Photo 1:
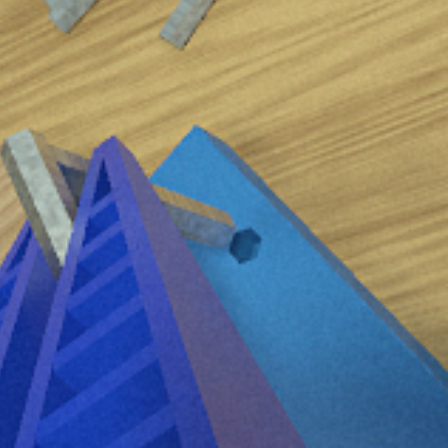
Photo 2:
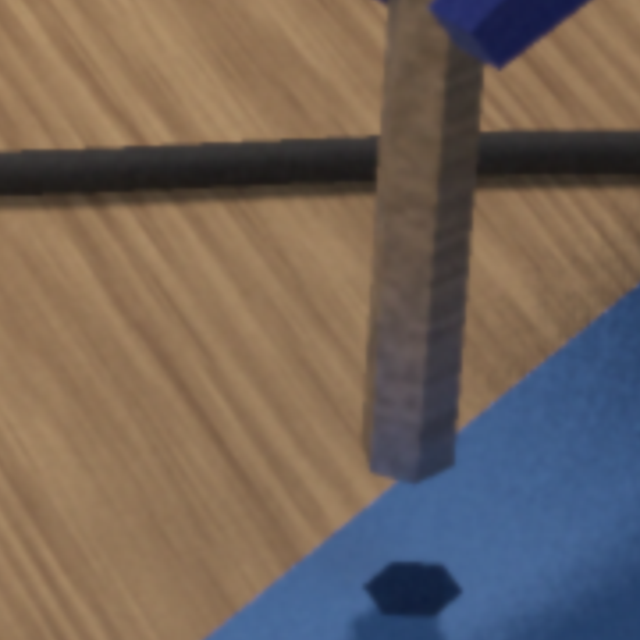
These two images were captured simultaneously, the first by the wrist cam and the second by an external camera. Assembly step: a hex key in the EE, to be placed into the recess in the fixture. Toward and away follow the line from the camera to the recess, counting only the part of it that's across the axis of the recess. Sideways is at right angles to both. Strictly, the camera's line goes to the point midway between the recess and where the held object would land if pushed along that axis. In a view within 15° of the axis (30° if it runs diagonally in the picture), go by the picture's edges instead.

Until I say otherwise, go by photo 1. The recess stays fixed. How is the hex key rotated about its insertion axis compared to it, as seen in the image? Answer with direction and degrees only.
clockwise 13.2 degrees
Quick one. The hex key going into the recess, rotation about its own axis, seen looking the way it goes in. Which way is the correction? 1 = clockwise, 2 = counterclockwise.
2
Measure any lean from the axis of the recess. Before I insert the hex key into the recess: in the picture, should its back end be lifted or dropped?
Lifted
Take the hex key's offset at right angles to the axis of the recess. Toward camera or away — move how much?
0.8 mm away from the camera.
